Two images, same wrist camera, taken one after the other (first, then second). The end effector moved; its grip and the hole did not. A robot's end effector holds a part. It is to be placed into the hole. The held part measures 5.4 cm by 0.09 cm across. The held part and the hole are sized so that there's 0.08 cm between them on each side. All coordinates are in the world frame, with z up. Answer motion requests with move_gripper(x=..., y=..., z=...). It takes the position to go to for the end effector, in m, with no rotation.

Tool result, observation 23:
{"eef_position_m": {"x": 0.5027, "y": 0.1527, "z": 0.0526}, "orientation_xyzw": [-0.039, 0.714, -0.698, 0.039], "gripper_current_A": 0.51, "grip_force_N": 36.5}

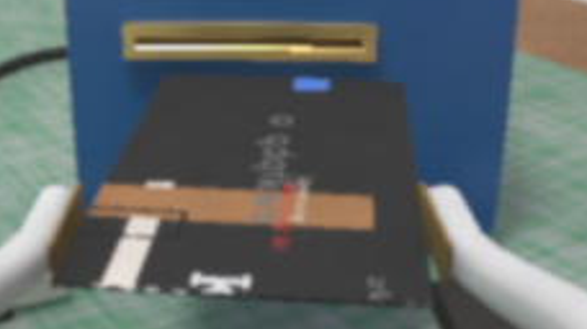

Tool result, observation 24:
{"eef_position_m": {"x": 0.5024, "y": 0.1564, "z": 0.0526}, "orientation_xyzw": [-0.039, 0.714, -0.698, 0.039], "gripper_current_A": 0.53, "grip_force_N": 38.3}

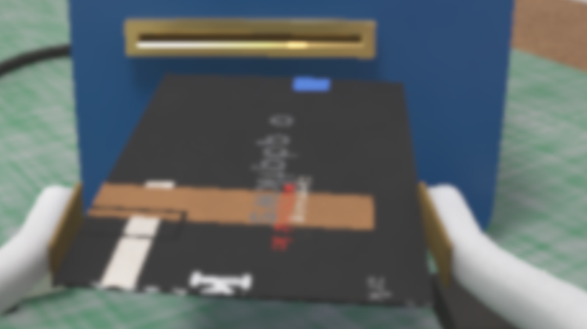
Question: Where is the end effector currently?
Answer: {"x": 0.5024, "y": 0.1564, "z": 0.0526}
